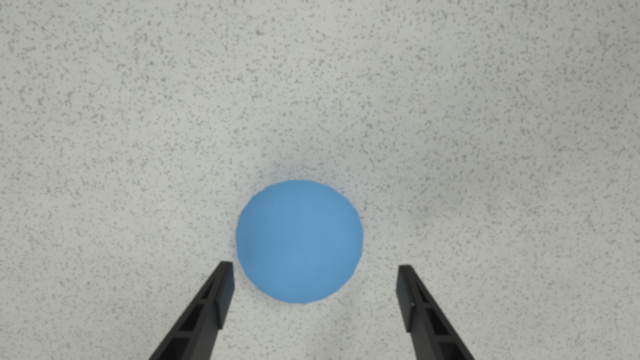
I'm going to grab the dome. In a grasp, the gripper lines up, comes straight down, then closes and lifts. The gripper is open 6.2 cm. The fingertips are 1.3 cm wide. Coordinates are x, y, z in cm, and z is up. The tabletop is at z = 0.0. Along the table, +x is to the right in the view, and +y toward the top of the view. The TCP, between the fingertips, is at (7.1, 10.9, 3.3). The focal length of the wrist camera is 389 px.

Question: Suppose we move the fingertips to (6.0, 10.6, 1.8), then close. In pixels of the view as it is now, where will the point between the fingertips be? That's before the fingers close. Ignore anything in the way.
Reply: (291, 260)

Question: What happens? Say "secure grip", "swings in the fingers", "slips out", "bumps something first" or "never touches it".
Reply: slips out

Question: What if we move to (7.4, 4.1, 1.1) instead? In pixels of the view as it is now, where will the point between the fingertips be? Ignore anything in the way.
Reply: (323, 359)

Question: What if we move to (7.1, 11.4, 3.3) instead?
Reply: (315, 266)
